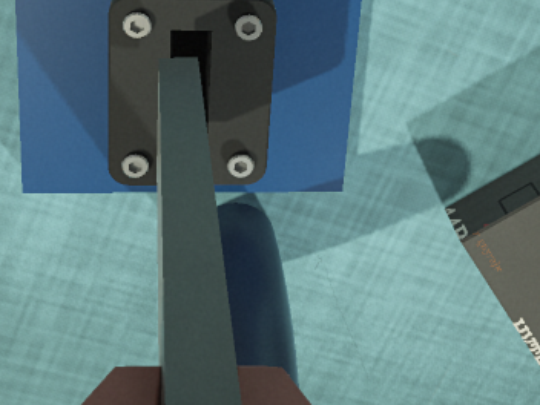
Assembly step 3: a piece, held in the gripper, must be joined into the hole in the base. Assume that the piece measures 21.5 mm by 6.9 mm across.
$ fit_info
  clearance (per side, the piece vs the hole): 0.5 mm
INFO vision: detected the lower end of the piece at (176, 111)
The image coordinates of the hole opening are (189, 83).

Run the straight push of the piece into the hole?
Not yet. Swing the piece's tail end 3° to the left, pivoting on its tip. Move the piece 2.2 mm to the right and 0.7 mm toward the viewer. Then guide it straight in.
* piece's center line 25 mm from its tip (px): (181, 191)
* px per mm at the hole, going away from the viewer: 4.7
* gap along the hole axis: 9.5 mm
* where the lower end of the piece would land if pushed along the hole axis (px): (177, 86)
